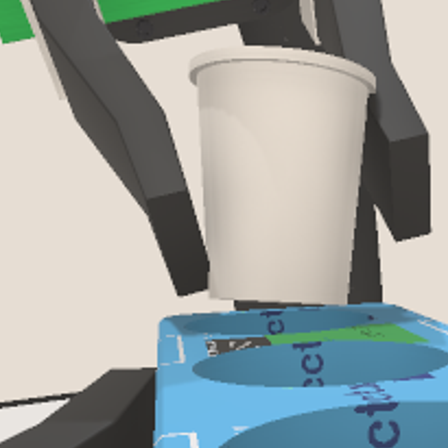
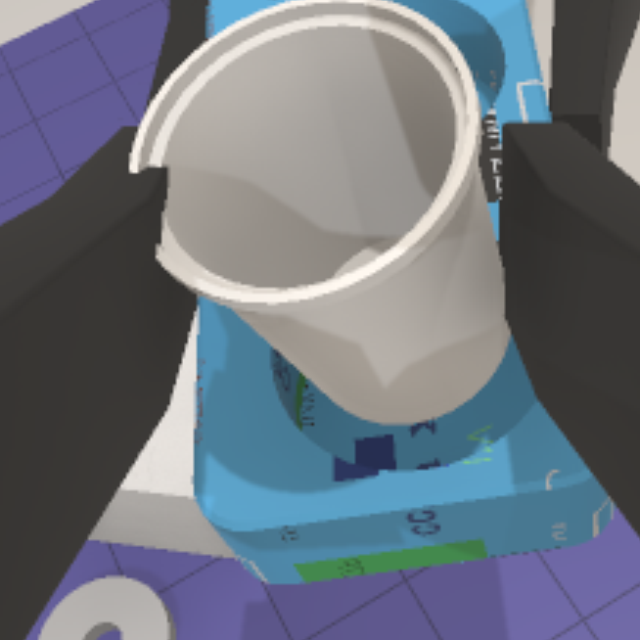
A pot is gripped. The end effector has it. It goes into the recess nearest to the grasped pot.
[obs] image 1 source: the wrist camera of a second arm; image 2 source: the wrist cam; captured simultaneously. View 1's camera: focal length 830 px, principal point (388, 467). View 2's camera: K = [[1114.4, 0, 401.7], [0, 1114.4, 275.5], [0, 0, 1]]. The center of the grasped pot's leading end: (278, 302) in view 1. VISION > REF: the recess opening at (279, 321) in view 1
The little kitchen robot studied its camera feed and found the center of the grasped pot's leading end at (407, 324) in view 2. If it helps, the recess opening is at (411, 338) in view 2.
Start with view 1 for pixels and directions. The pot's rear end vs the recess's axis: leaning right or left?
Right
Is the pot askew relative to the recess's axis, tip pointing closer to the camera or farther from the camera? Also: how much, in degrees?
Closer, 6°
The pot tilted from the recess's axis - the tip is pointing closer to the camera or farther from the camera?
Closer
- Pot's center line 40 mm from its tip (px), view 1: (283, 95)
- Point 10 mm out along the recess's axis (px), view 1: (276, 271)
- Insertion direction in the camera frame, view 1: [0.03, 0.95, 0.30]
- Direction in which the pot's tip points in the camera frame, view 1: [-0.05, 0.98, 0.18]
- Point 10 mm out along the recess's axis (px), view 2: (399, 298)
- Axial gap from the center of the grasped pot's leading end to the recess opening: 3.8 mm
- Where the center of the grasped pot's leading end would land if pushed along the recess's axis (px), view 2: (411, 339)
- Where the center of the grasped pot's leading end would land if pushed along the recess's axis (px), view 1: (279, 320)
